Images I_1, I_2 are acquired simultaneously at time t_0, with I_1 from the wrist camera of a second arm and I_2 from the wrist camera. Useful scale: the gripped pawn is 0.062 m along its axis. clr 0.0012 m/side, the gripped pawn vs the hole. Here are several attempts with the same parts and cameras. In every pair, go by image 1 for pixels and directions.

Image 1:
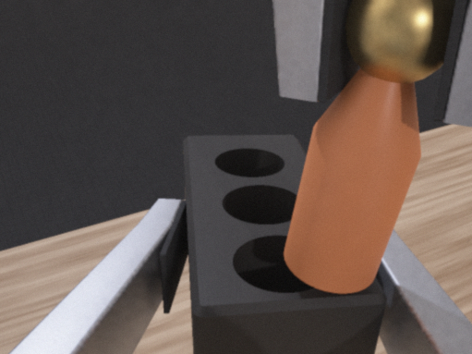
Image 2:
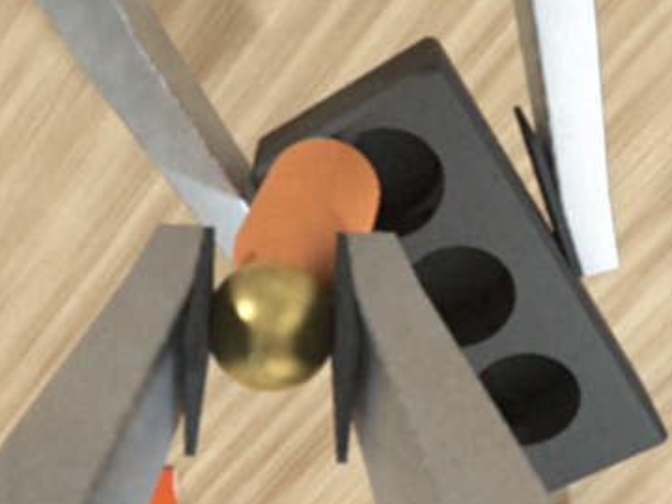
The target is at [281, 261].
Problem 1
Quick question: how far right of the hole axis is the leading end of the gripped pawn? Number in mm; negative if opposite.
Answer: 11.1

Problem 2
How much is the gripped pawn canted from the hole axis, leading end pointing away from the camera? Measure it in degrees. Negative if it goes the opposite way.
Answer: 2.6

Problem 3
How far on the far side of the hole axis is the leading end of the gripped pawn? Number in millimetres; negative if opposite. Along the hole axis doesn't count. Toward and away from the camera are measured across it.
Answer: -3.7
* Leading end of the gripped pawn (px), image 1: [329, 262]

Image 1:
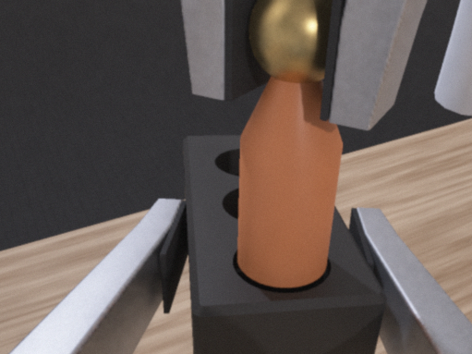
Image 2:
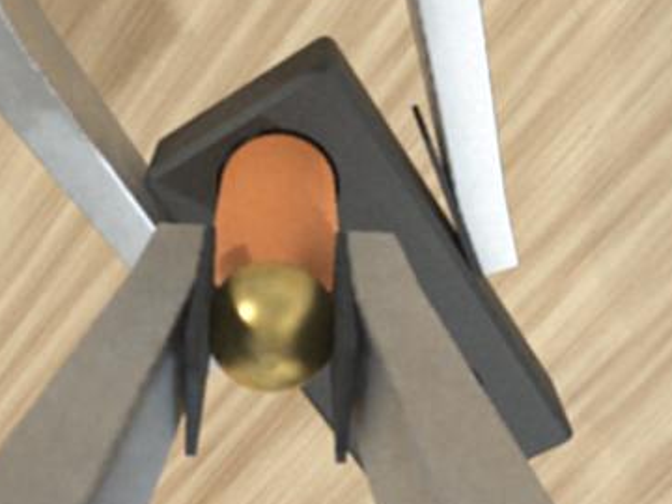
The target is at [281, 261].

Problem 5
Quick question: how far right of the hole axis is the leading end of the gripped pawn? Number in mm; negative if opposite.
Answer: 0.0

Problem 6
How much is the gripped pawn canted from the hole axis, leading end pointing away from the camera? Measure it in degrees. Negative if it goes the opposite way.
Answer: 0.0

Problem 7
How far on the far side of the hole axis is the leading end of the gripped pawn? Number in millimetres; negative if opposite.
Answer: 0.0
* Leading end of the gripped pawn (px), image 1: [281, 261]

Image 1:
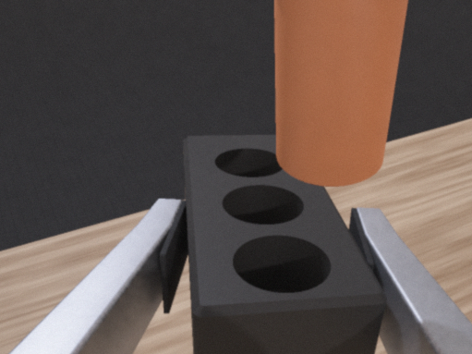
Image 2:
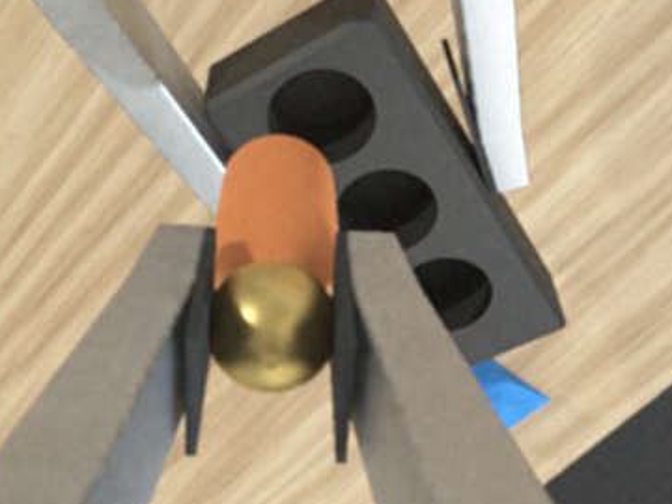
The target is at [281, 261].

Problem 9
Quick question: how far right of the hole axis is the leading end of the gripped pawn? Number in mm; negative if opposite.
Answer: 8.1

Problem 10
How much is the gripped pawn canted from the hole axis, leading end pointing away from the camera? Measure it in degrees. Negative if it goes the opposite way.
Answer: 10.3

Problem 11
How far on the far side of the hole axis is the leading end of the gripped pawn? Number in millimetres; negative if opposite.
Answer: -4.3
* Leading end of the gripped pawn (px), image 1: [329, 156]
